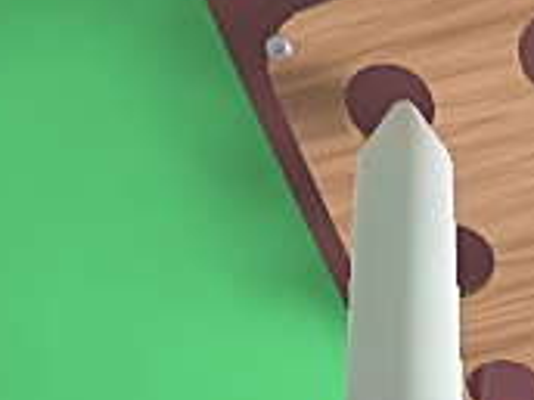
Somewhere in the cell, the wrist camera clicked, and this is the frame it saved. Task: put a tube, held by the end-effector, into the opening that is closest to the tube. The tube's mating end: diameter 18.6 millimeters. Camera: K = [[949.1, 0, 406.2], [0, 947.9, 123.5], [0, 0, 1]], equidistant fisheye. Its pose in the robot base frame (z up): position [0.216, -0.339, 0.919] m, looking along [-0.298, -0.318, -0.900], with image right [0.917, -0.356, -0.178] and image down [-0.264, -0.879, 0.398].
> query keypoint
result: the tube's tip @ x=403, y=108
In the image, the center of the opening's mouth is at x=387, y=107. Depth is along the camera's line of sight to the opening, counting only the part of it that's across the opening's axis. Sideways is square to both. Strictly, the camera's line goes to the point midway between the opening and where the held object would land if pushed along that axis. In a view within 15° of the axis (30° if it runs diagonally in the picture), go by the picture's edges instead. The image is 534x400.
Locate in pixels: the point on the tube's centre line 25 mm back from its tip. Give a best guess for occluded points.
x=403, y=196
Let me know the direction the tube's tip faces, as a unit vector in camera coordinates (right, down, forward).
[0.00, -0.67, 0.74]
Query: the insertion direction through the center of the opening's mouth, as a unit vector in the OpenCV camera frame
[0.18, -0.40, 0.90]
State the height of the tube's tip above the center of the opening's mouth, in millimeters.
2.9
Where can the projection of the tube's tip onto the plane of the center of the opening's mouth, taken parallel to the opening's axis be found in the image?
x=406, y=103
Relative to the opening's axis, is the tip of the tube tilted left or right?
left
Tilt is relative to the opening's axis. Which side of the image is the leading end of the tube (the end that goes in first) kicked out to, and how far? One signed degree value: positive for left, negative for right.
17°
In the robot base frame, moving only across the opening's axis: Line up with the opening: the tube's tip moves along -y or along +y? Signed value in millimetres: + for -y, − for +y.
-0.3
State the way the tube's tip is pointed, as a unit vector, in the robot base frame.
[-0.04, 0.36, -0.93]
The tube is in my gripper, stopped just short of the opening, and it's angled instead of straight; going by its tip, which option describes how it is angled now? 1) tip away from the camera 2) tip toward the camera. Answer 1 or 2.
2
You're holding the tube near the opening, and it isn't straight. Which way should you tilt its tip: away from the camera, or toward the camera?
away
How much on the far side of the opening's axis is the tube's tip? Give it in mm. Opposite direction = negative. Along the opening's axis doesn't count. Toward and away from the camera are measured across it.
-2.8
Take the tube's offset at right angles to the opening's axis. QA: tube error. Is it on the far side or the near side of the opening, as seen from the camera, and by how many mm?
Near side, 2.8 mm
